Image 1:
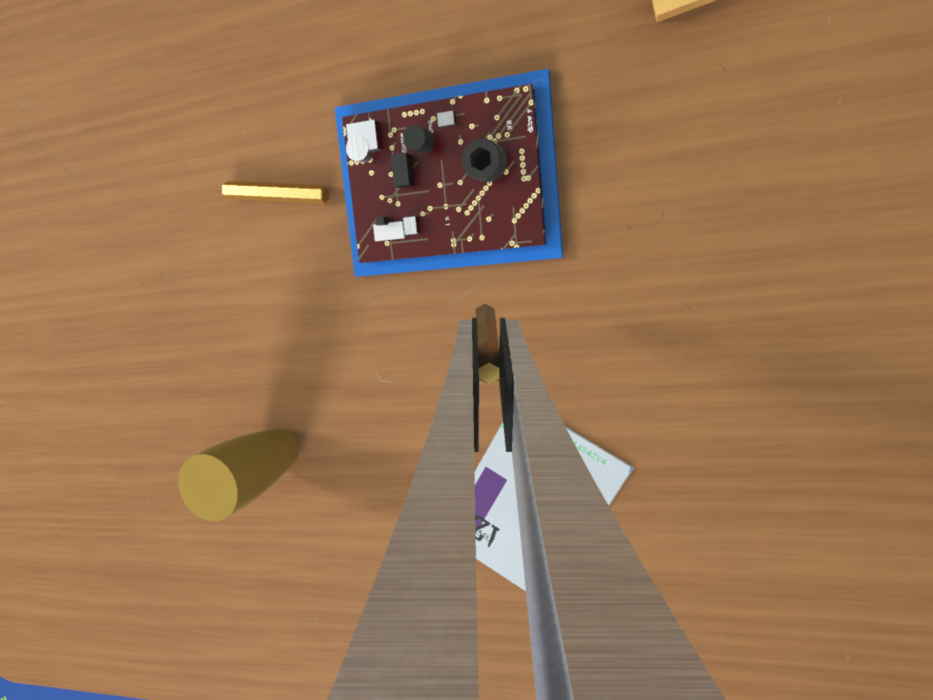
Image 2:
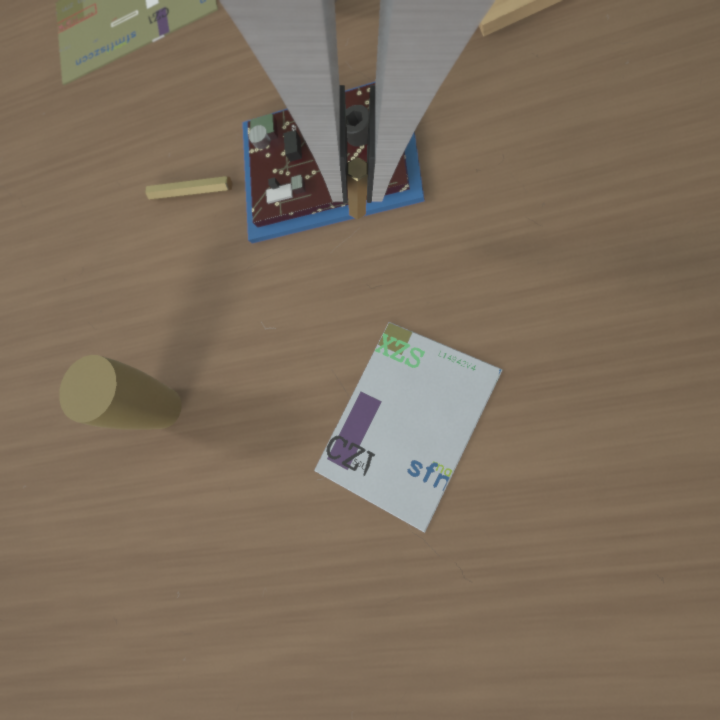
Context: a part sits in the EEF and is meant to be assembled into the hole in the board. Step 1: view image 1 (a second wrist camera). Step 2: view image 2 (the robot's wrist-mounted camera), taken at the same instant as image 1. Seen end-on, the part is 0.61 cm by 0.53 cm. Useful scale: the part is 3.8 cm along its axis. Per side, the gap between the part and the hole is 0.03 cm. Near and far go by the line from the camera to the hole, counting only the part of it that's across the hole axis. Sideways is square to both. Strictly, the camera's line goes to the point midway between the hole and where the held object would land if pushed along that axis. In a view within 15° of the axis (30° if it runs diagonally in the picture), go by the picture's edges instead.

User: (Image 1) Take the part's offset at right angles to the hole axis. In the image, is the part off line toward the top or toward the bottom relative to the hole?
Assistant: Toward the bottom
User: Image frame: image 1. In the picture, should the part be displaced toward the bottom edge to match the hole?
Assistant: No
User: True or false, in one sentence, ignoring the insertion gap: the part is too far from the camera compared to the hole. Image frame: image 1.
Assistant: False, it is not too far from the camera.
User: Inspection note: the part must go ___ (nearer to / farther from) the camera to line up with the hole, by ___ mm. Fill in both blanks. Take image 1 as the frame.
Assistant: Farther from, 5.1 mm
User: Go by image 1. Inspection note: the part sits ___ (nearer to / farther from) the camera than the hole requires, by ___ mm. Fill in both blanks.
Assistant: Nearer to, 5.1 mm
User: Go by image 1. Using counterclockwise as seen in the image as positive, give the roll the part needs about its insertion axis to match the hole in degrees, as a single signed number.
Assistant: 8
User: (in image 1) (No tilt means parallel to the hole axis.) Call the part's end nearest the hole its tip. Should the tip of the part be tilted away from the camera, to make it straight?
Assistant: No
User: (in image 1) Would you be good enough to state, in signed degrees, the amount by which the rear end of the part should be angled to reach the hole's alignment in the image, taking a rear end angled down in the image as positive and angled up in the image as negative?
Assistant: -14°
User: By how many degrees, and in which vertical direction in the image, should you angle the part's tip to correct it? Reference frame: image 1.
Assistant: 14° down
